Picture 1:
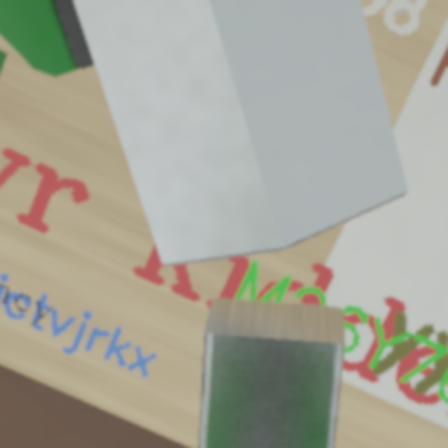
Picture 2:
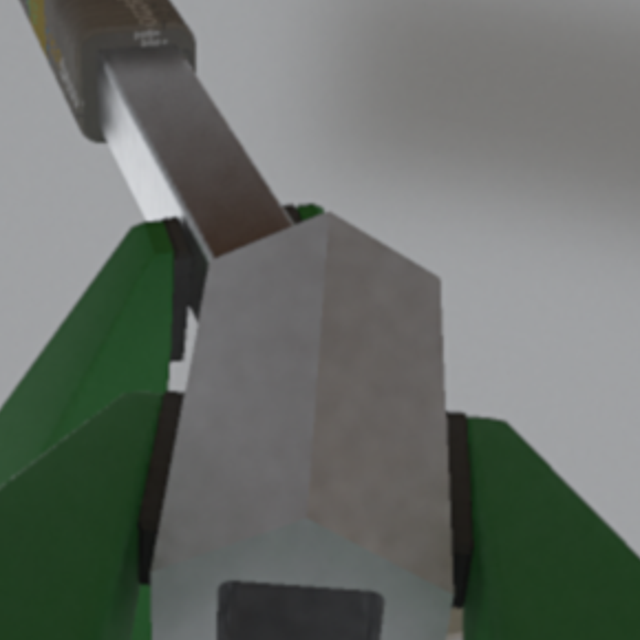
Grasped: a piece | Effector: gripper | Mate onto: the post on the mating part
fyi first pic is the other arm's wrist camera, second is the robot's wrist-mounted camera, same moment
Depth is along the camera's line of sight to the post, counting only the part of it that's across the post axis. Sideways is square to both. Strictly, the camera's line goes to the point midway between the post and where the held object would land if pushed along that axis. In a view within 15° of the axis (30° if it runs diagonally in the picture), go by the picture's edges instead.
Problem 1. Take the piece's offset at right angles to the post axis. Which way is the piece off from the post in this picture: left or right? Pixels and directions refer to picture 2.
right
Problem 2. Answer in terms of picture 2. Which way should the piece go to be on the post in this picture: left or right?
left
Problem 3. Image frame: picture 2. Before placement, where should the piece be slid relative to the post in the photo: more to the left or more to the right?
It should be slid more to the left.
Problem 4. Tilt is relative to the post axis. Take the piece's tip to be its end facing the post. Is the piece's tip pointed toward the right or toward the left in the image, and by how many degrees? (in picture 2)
Toward the right, 19°
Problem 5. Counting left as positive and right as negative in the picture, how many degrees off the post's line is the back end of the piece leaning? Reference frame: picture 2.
19°
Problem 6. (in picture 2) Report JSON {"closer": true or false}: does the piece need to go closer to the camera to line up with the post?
{"closer": false}
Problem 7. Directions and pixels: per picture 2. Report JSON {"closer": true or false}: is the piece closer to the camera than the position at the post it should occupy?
{"closer": true}
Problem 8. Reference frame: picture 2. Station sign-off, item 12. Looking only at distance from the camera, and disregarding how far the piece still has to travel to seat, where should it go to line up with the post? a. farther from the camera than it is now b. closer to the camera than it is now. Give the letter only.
a
